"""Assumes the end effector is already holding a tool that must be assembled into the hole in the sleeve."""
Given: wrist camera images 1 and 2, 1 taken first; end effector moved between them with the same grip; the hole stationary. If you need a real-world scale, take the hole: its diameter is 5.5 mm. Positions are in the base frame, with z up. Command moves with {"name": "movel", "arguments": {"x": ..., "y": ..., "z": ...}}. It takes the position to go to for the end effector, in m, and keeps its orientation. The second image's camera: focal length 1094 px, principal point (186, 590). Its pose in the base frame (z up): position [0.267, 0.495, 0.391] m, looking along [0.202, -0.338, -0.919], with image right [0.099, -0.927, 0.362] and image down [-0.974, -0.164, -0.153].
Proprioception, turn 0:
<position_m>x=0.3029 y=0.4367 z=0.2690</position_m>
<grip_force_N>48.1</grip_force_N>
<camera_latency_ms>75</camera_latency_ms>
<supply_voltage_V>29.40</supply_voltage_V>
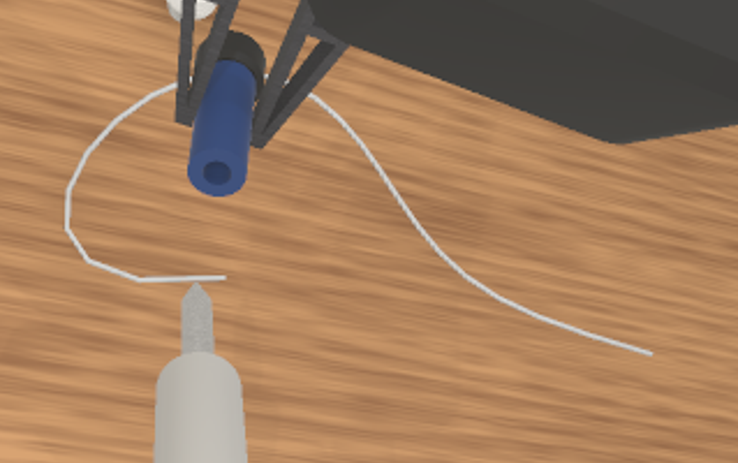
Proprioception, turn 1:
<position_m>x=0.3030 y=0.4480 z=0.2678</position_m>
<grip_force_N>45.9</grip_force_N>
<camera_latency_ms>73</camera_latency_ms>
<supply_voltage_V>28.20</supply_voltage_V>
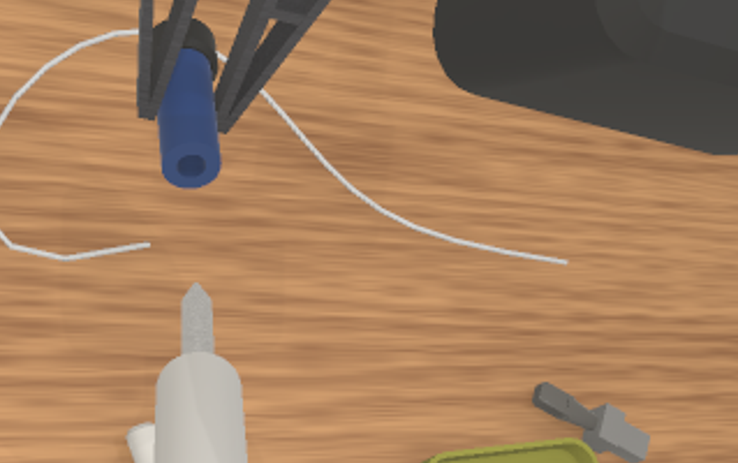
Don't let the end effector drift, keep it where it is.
{"name": "movel", "arguments": {"x": 0.3030, "y": 0.4480, "z": 0.2678}}
